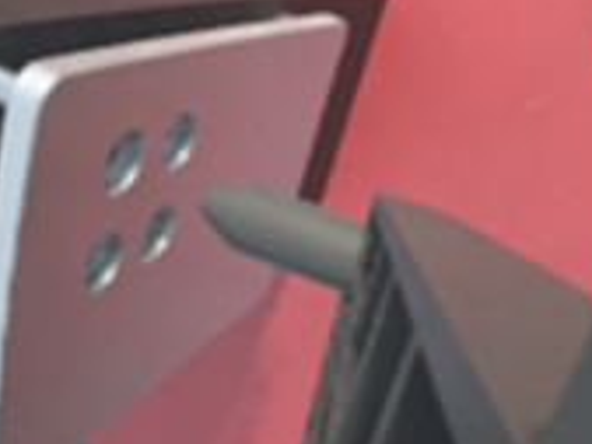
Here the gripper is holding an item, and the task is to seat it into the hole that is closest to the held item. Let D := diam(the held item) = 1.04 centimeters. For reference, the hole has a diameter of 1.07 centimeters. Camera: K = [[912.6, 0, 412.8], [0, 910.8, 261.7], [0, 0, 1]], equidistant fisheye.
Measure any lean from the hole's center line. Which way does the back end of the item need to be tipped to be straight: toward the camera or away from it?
The back end needs to be tipped toward the camera.
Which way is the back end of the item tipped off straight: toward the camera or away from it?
The back end is tipped away from the camera.
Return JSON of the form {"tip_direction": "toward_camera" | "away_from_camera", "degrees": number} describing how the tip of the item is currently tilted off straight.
{"tip_direction": "toward_camera", "degrees": 6}
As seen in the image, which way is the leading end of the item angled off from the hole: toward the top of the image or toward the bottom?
bottom
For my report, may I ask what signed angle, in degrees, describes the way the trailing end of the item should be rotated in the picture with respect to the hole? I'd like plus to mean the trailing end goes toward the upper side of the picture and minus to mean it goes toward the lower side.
-2°
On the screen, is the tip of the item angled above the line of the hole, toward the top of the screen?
No
